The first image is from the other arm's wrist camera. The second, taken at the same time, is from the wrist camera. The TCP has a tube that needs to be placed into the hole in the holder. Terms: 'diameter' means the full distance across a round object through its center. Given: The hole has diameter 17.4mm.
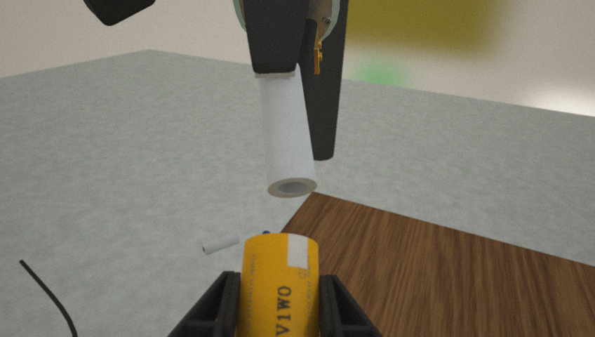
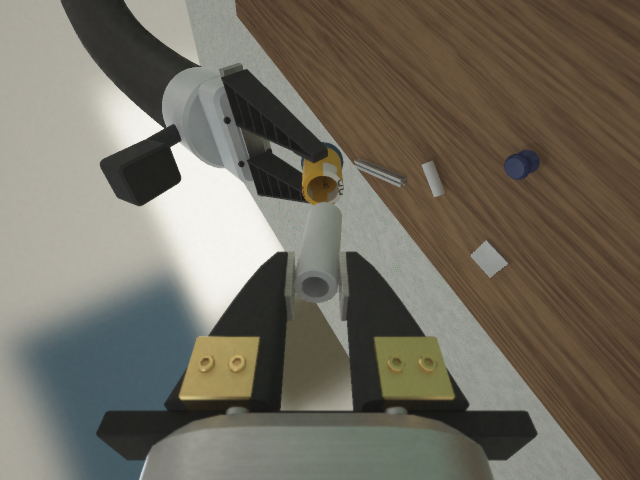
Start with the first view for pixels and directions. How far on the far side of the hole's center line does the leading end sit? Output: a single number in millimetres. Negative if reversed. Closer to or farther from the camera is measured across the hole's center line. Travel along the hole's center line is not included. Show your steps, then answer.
The first view: leading end at (292, 188), hole at (281, 246)
The second view: leading end at (325, 217), hole at (322, 189)
Let g be the gap along the axis, d the offset away from the first view's camera, and s the offset to the right in the first view
s ≈ 3.0 mm
In the first view it looks 19.5 mm out along the axis: 0.95 g - 0.33 d = 19.5
In the second view it looks 0.8 mm across the axis (right is positive): 1.0 d + 0.08 s = 0.8
Solving: g = 20.7 mm, d = 0.6 mm
Final answer: 0.6
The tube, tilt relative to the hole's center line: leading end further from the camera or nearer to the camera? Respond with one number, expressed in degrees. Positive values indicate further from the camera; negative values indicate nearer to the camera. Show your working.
Leading end at (292, 188)
30 mm back along its center line: (284, 115)
If it were straight, that would be at (294, 119)
The difference has a component of 3.9 px nearer to the camera
At about 1.68 px/mm, that's 3.9 / 1.68 = 2.3 mm
Its tail end leans asin(2.3 / 30) = 4° that way, so its leading end points further from the camera
Final answer: 4
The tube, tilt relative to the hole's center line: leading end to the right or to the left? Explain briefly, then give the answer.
Leading end at (292, 188)
30 mm back along its center line: (284, 115)
If it were straight, that would be at (294, 119)
The difference has a component of 10.4 px to the left
At about 2.62 px/mm, that's 10.4 / 2.62 = 4.0 mm
Its tail end leans asin(4.0 / 30) = 8° that way, so its leading end points to the right
Final answer: Right
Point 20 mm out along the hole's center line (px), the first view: (283, 189)
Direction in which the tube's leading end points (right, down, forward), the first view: [0.11, 0.89, -0.44]
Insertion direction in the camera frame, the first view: [-0.02, 0.85, -0.52]
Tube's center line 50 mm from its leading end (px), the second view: (315, 283)
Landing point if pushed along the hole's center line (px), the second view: (324, 194)
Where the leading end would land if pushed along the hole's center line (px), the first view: (290, 247)
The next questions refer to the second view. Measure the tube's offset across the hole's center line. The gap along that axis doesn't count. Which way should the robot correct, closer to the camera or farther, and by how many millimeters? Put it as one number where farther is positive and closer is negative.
-2.9 mm
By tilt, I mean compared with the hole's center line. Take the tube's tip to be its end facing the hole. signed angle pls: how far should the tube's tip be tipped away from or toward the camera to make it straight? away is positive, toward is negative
-7°
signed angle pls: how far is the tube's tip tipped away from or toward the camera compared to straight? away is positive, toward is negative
+7°
